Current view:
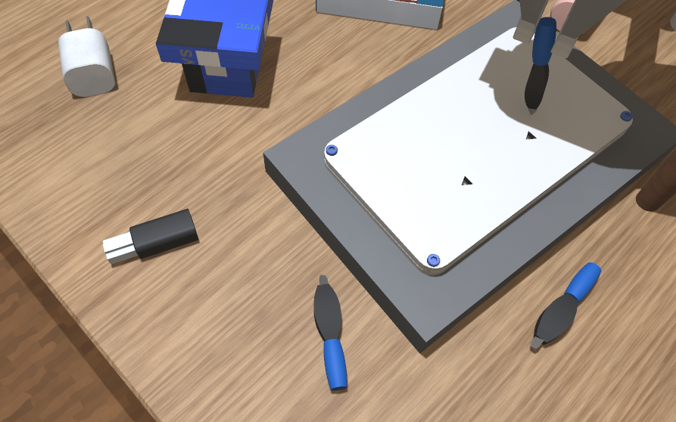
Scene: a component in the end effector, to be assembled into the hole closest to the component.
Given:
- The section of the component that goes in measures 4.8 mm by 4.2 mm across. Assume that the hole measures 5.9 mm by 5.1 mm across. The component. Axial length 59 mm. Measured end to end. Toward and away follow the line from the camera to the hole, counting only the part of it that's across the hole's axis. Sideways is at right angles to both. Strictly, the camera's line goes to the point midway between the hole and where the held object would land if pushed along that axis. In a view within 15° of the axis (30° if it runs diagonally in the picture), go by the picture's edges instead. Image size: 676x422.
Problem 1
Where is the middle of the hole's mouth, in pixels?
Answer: (530,136)

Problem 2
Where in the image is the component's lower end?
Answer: (531,113)

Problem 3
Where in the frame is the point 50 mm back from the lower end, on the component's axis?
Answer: (544,36)

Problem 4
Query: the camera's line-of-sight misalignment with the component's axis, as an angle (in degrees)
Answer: 49 deg

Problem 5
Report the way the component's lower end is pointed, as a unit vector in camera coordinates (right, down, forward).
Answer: [0.13, 0.63, 0.77]

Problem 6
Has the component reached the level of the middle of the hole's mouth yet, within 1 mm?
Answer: Yes

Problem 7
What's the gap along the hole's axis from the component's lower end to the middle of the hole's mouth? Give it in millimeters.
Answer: 0.6 mm

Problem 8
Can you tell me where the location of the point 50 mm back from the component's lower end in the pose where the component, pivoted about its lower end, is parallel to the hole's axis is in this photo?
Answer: (563,49)

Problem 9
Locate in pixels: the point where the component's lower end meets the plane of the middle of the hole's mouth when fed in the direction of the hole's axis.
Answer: (531,114)

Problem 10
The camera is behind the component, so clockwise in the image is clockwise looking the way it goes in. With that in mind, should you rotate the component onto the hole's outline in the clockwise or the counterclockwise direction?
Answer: Rotate it in the clockwise direction.

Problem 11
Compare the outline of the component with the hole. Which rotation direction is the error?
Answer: Counterclockwise

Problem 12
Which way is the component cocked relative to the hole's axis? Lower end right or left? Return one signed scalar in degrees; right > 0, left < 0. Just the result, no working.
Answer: +13

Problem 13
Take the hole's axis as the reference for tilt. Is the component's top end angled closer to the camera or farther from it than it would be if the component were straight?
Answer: It's angled farther from the camera.

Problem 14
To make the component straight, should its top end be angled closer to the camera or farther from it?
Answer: It should be angled closer to the camera.

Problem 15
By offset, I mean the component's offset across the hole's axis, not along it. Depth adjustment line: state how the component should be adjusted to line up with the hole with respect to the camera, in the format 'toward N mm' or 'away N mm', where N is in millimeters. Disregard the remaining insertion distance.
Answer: toward 14.7 mm

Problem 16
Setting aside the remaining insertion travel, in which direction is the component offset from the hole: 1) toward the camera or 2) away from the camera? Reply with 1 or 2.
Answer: 2
